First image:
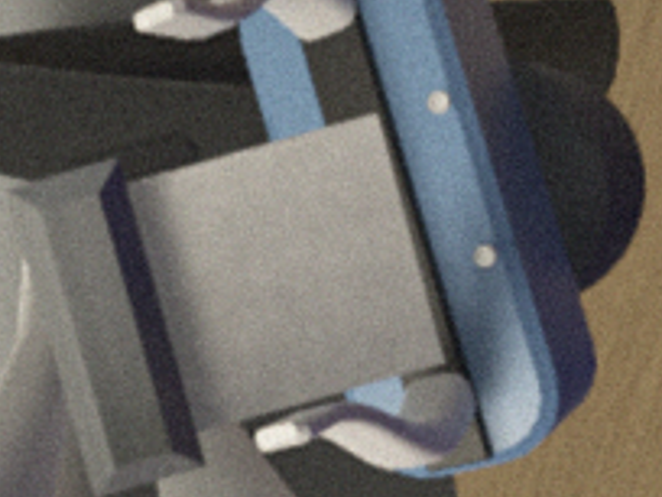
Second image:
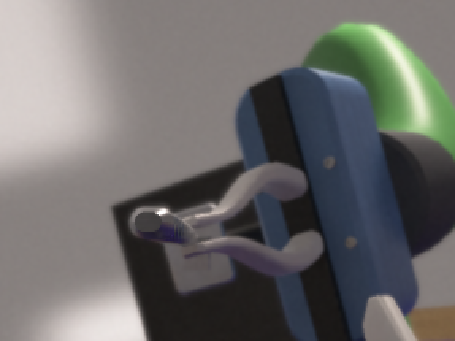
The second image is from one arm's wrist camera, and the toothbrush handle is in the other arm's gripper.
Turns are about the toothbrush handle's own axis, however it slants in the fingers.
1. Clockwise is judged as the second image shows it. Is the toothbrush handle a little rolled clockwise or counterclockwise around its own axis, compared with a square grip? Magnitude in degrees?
Clockwise, 16°
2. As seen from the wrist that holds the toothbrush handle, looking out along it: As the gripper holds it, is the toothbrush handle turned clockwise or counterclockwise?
Counterclockwise
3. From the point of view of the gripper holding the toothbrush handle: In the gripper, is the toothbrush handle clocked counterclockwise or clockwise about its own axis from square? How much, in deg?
Counterclockwise, 16°
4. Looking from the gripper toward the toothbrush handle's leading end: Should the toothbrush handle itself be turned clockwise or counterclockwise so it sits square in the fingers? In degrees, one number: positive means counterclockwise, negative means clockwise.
-16
